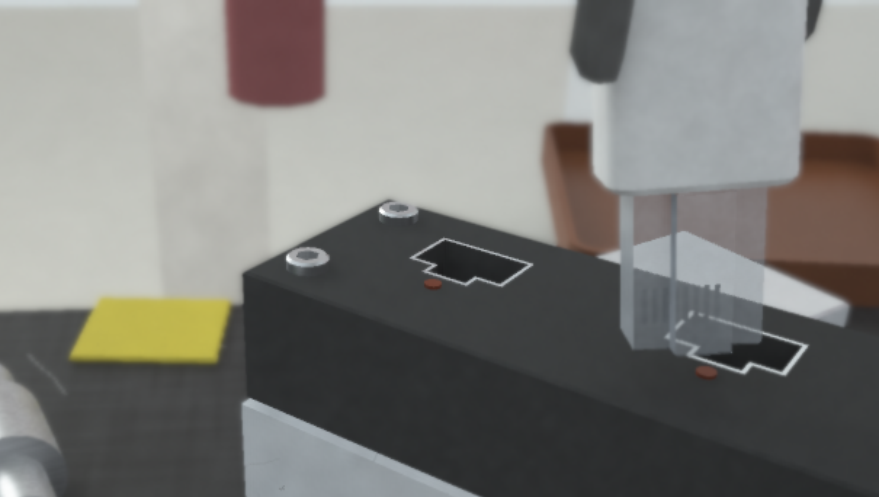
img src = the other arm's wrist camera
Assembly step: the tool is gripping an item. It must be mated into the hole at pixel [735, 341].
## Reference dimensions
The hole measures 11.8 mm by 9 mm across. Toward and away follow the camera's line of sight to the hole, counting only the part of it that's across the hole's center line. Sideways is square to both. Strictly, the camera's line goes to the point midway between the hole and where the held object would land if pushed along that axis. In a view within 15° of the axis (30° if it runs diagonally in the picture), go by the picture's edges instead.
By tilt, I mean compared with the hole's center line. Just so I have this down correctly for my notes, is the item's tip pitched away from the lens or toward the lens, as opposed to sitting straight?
Toward
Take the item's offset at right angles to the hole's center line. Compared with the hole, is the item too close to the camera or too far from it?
Too close
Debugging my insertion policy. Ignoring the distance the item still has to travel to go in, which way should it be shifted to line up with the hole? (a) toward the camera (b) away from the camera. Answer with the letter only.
b
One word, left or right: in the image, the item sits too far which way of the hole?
left
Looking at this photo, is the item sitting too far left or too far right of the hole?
It's sitting too far left.
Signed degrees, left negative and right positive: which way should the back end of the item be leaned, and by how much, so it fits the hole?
+9°
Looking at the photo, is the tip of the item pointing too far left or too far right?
It's pointing too far right.
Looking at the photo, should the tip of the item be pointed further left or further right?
It should be pointed further left.
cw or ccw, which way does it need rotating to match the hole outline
cw
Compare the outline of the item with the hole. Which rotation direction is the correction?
Clockwise
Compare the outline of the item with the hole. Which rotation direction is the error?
Counterclockwise
